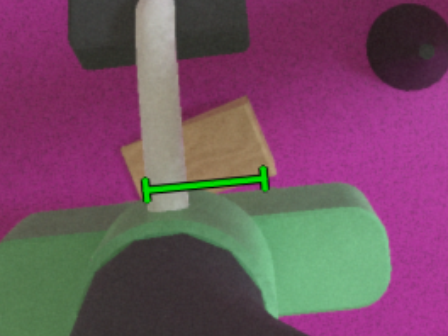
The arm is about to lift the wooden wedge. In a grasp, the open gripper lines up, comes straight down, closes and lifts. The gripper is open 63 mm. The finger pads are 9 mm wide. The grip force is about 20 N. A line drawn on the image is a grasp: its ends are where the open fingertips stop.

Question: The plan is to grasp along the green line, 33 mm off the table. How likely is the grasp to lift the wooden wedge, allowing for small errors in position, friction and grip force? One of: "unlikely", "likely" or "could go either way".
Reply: unlikely
